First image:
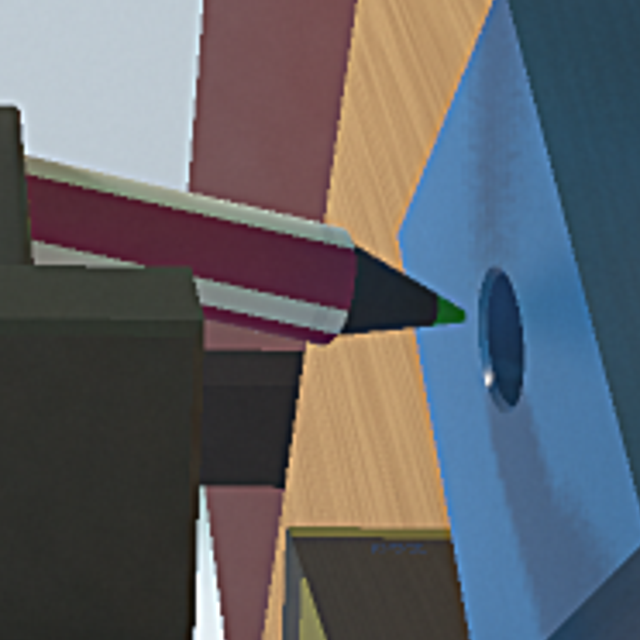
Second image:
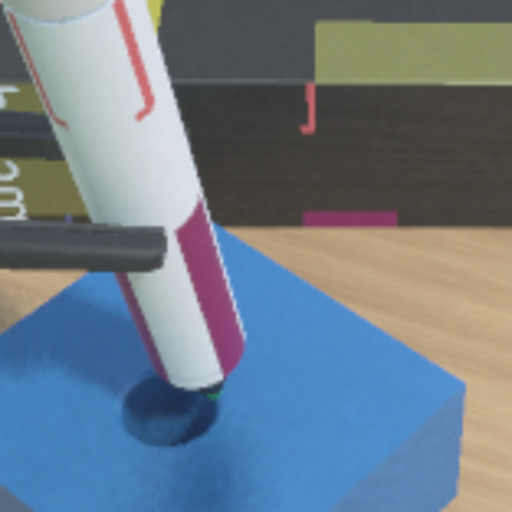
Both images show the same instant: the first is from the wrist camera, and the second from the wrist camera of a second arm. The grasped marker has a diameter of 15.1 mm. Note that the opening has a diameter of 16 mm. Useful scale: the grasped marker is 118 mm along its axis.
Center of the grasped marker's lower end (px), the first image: (464, 316)
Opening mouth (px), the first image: (500, 339)
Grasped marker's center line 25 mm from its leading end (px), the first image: (280, 274)
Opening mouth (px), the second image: (169, 405)
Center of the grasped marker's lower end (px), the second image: (214, 395)
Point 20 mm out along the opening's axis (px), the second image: (159, 322)
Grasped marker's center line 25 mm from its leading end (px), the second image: (189, 323)
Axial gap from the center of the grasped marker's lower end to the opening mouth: 2.1 mm
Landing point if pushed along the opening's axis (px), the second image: (215, 403)
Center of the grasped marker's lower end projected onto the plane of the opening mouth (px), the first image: (480, 316)

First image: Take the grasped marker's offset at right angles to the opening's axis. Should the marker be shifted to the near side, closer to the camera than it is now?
Yes

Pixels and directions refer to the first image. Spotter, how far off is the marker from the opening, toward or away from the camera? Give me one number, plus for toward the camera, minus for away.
-7.1 mm

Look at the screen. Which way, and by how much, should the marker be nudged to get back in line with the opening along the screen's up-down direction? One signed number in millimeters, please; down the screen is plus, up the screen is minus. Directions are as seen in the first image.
+2.7 mm

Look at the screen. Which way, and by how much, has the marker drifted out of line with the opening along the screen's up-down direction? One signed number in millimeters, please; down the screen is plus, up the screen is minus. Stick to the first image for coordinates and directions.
-2.7 mm

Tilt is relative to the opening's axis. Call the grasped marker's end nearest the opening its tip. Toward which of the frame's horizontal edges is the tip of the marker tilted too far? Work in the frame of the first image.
Toward the bottom edge

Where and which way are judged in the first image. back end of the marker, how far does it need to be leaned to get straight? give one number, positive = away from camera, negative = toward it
+10.4°

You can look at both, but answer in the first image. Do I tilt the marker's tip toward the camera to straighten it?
Yes.

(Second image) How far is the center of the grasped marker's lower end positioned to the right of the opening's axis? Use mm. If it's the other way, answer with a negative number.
7.6

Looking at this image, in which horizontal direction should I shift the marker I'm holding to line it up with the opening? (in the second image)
To the left.
